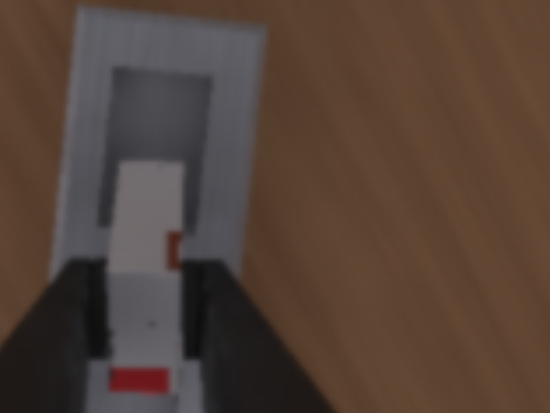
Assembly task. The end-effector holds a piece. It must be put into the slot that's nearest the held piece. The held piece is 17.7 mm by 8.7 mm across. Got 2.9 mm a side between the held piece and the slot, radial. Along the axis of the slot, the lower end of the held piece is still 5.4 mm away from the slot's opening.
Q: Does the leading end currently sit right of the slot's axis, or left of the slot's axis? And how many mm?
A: 0 mm
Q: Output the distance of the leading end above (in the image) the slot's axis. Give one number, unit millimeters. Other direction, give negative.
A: -9
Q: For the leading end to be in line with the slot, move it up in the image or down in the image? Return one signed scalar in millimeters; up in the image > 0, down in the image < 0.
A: +9
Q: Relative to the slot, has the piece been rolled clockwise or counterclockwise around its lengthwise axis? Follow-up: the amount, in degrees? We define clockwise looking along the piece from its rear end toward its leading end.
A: Counterclockwise, 5°
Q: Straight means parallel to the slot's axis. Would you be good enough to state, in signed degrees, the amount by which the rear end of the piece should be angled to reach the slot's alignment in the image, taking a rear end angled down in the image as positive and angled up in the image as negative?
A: -22°
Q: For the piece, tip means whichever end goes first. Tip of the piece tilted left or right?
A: Right
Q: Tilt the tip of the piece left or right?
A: Left
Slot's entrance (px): [154, 151]
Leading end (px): [151, 216]
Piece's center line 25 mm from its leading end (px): [144, 317]
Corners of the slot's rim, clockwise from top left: [113, 65], [212, 76], [195, 236], [96, 226]
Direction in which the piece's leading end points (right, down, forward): [0.03, -0.42, 0.91]
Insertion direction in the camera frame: [0.00, -0.05, 1.00]
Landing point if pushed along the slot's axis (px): [151, 211]
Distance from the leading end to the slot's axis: 9 mm
